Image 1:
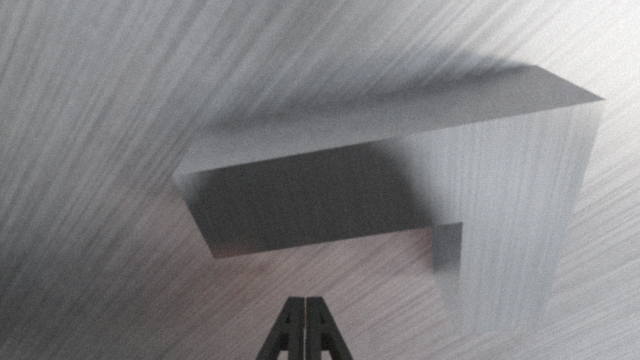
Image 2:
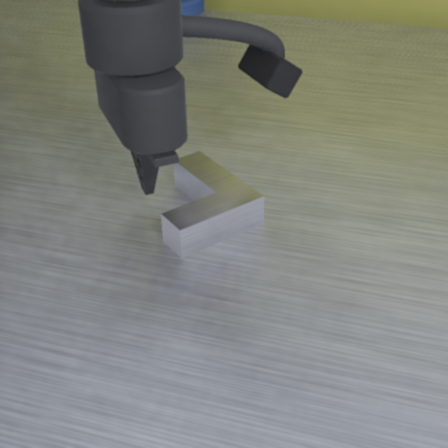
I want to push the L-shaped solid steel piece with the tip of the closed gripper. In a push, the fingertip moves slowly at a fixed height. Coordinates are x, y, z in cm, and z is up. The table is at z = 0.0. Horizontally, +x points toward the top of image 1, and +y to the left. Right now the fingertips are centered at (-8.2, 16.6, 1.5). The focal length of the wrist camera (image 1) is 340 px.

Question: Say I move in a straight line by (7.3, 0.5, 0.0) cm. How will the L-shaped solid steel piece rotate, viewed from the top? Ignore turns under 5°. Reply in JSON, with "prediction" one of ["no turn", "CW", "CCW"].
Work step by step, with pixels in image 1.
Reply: The push goes from (305, 303) to (268, 61).
In image 1, it goes mostly up.
The center of mass is at (419, 196). Projected to the push's height, it's at (422, 204).
The push's line passes left of the center of mass.
Pushing up, left of the center of mass, turns it clockwise.
Answer: {"prediction": "CW"}
